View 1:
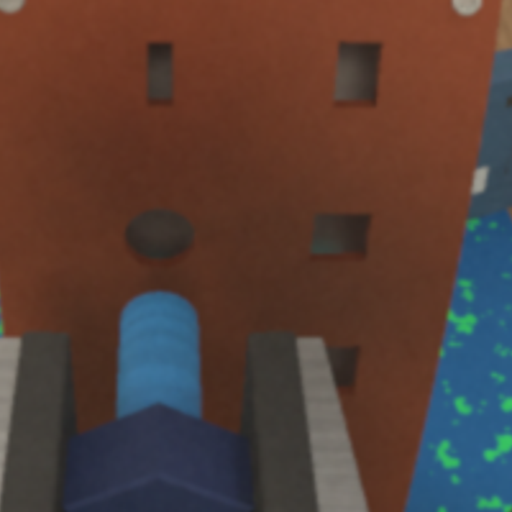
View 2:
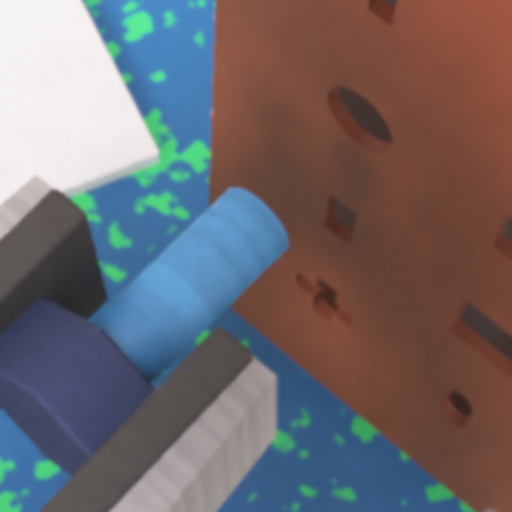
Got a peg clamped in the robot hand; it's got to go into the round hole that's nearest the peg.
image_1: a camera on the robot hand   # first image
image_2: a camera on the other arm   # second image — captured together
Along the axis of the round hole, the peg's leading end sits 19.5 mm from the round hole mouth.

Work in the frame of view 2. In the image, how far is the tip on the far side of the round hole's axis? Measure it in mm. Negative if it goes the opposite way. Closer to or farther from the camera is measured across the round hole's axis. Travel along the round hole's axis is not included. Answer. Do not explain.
0
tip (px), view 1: (159,322)
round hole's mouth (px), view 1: (159,238)
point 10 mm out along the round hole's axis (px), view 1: (159,279)
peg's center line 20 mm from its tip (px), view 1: (158,428)
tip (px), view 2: (257,219)
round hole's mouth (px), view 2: (359,120)
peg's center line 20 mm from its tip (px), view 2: (146,327)
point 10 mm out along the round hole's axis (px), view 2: (308,170)
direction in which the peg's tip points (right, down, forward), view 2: [0.67, -0.68, 0.29]
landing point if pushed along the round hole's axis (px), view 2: (359,120)
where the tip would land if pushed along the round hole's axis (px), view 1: (159,238)
